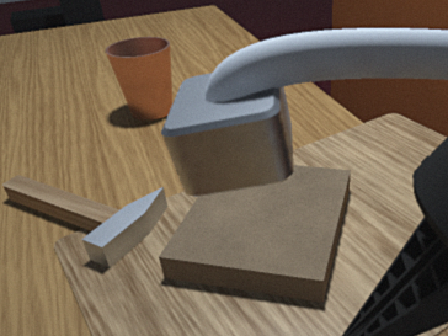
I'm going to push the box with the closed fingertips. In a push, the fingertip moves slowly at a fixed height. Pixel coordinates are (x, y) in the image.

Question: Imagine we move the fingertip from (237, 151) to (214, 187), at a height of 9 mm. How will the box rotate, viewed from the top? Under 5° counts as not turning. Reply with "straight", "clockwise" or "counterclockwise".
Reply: counterclockwise
